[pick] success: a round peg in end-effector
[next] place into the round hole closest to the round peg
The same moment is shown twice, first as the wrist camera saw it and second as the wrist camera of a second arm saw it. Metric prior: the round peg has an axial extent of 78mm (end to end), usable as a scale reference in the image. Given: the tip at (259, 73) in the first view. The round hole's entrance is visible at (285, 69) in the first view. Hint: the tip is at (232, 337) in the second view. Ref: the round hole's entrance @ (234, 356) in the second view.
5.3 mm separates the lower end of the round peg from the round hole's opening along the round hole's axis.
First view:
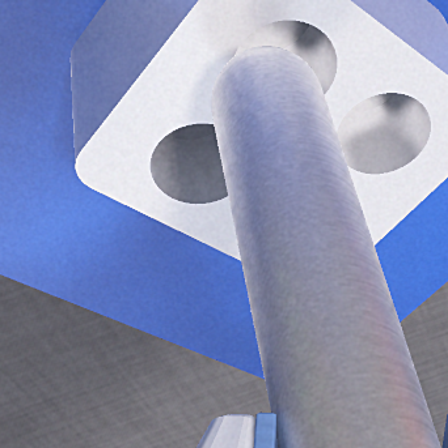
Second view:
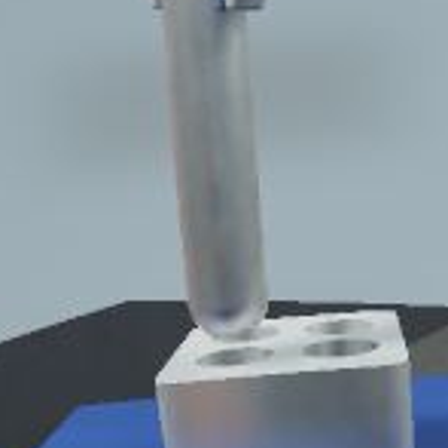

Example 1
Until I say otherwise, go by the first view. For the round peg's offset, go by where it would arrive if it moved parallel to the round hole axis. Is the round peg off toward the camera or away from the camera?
toward the camera
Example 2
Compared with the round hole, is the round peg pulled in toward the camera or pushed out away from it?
Pulled in
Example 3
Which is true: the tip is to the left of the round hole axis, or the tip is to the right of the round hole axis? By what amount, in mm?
4 mm left
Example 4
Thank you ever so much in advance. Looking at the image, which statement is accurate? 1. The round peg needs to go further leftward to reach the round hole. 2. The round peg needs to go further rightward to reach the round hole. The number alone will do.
2
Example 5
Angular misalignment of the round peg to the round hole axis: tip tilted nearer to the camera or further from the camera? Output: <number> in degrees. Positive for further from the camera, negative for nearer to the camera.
0
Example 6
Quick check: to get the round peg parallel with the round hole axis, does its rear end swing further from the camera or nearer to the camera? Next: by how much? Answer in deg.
0 deg
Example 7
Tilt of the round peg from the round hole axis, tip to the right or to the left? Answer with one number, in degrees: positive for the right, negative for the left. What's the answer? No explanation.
0
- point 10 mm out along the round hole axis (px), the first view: (296, 105)
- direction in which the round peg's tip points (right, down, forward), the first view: [-0.20, -0.75, 0.63]
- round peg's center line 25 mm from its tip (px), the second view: (220, 217)
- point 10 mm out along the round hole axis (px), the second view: (229, 311)
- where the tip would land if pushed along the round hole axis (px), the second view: (235, 362)
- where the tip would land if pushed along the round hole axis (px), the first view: (254, 54)
